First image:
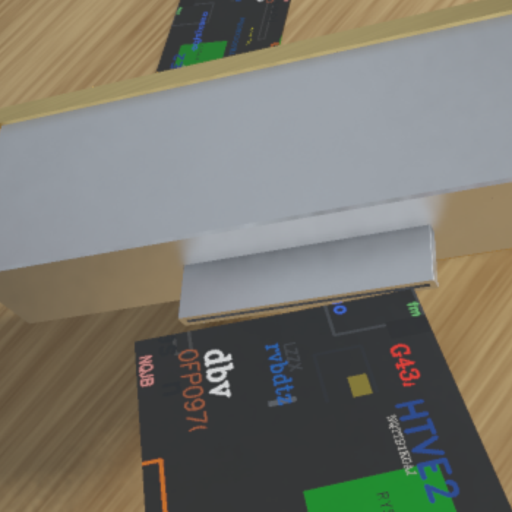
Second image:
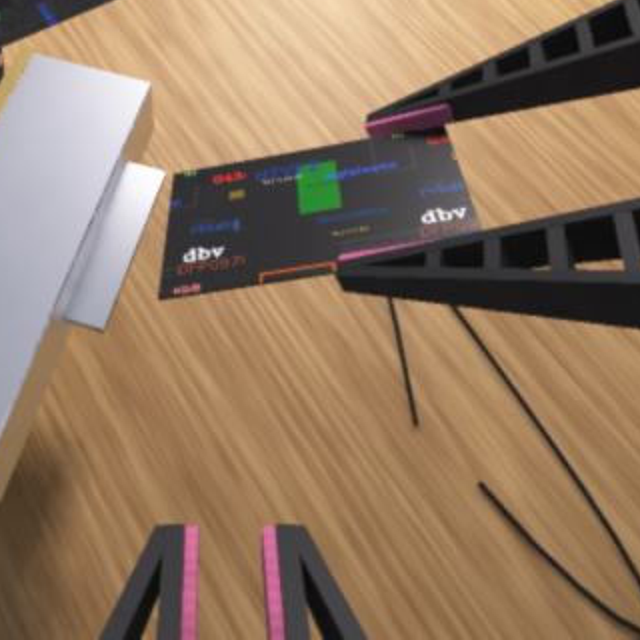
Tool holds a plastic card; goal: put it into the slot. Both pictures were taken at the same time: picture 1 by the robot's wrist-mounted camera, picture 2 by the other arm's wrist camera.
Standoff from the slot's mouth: 10.1 mm
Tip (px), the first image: [277, 315]
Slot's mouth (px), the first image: [304, 303]
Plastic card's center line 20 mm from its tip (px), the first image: [297, 393]
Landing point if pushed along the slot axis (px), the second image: [134, 222]
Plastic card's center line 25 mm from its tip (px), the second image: [248, 217]
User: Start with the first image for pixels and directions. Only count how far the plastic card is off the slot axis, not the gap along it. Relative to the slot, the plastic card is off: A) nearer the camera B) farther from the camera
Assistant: A
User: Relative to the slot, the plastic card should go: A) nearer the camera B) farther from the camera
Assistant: B
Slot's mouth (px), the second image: [136, 248]
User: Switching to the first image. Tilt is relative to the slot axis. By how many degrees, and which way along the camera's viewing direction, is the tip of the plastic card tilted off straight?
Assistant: 22° away from the camera
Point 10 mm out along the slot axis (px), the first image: [303, 348]
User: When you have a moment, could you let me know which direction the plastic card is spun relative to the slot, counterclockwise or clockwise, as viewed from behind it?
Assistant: Clockwise
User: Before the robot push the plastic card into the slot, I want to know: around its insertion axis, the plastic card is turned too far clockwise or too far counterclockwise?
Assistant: Too far clockwise
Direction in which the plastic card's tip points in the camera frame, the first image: [-0.22, -0.50, 0.84]
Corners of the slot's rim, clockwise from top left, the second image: [162, 179], [162, 181], [106, 325], [106, 324]
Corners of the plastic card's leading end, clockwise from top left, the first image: [141, 339], [406, 288], [406, 292], [142, 342]
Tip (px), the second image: [166, 231]
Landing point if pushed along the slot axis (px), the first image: [279, 267]
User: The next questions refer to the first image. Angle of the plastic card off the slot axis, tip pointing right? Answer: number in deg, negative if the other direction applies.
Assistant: -12
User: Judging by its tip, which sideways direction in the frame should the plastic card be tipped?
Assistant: Right
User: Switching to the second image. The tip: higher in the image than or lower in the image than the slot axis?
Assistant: Higher
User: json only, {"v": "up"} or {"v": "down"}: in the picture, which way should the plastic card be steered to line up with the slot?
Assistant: {"v": "down"}
